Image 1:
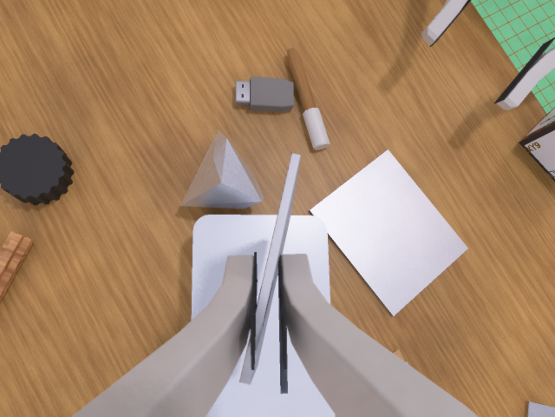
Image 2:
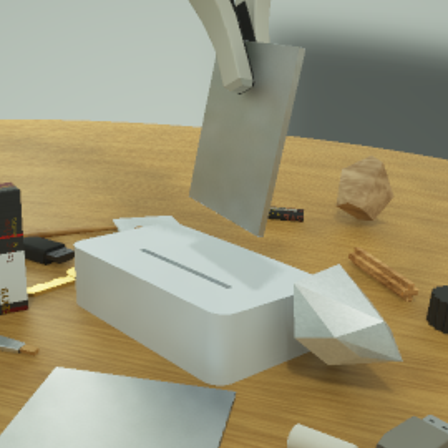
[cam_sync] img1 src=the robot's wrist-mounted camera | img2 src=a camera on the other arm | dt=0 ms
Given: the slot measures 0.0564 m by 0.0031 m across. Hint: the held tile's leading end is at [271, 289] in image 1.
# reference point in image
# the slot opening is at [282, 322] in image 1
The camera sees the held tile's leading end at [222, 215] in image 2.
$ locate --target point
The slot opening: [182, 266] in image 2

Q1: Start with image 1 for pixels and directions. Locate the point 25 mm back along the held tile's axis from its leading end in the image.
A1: [271, 281]

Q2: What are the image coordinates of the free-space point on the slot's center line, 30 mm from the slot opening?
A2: [296, 325]

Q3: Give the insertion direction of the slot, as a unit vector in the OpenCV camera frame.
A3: [-0.16, 0.21, 0.97]

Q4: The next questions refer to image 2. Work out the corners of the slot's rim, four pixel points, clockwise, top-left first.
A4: [138, 249], [144, 248], [233, 287], [227, 288]

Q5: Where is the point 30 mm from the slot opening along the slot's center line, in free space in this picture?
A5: [184, 194]

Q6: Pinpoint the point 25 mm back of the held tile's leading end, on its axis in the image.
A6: [235, 152]

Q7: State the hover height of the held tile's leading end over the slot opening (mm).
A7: 23.7

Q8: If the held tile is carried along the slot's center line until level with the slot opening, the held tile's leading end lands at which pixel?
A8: [219, 272]

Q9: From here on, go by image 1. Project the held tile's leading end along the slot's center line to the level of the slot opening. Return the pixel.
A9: [263, 291]

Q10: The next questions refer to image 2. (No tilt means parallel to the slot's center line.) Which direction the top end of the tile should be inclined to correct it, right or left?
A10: It should be inclined to the left.

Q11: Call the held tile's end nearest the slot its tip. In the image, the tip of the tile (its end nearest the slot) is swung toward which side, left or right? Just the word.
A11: left

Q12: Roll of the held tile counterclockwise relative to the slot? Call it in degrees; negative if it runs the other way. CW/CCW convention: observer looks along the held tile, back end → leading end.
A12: -13.9

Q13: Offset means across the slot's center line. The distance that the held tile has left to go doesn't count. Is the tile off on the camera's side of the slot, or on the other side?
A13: the camera's side

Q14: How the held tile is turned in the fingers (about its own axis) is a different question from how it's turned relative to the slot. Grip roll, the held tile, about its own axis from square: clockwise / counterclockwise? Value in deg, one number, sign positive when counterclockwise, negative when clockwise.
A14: -13.9

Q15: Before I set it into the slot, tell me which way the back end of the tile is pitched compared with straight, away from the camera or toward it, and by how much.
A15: Away from the camera by 2.7°

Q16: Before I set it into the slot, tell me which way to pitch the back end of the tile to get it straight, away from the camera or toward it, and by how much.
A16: Toward the camera by 2.7°

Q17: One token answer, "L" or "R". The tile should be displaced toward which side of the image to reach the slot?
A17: L

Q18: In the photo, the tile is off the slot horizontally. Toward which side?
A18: The right side
